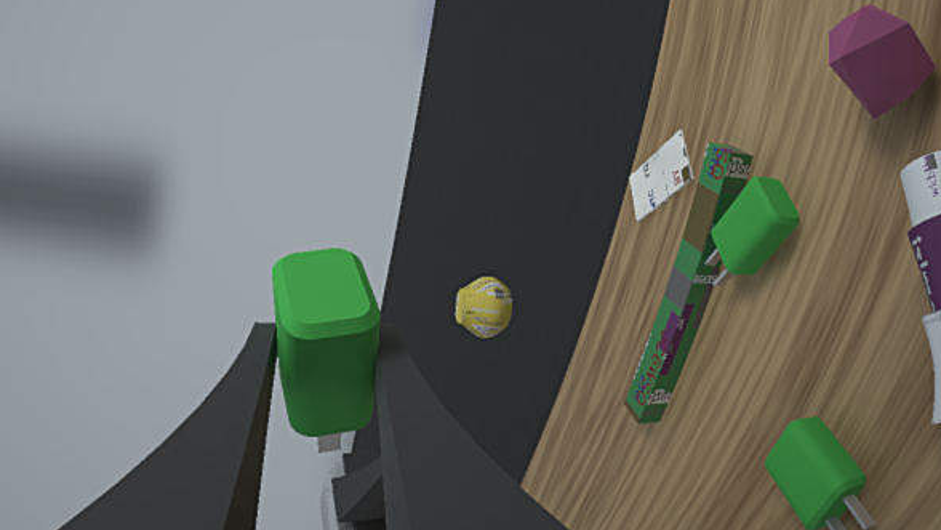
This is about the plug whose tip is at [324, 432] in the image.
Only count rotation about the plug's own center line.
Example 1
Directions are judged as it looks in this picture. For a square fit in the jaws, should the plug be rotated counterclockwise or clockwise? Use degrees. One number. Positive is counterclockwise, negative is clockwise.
-12
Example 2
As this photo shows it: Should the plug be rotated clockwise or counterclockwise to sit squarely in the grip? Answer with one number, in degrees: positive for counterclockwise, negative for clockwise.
-12
